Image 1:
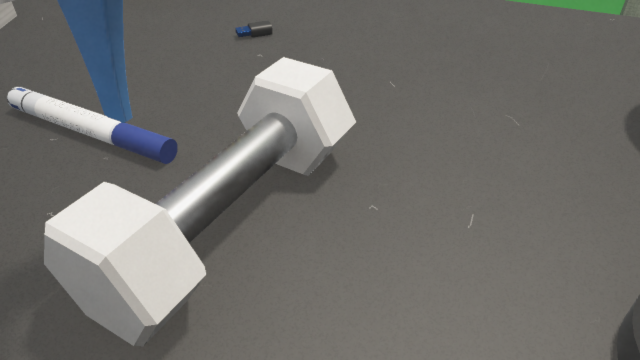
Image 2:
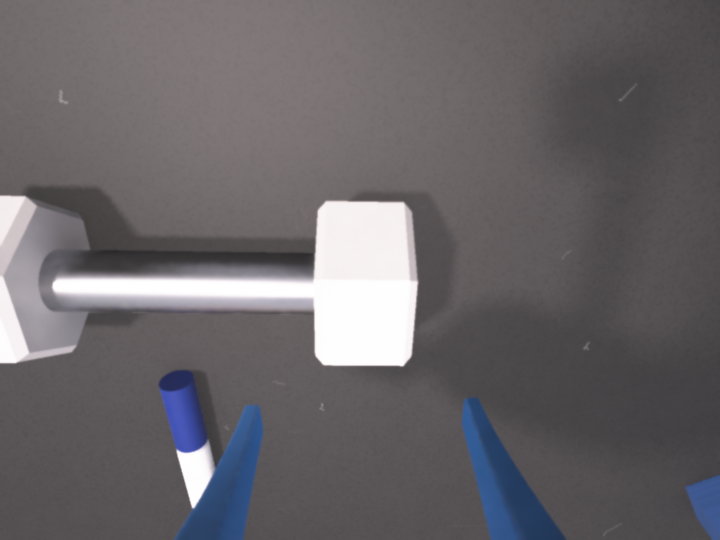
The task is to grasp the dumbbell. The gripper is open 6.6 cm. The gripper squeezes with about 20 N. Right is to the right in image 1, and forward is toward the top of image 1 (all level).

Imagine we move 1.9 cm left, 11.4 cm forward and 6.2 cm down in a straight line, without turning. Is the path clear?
Yes
